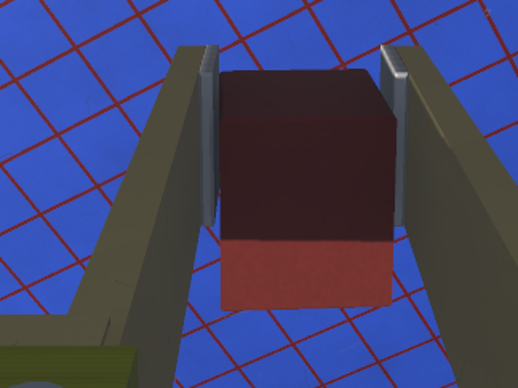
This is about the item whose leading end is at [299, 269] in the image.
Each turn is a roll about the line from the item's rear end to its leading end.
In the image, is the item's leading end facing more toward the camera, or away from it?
Away
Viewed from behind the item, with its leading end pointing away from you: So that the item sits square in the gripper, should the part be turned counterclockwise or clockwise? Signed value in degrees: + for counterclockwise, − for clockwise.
-3
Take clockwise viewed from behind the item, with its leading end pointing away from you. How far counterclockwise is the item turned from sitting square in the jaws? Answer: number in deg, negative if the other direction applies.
3
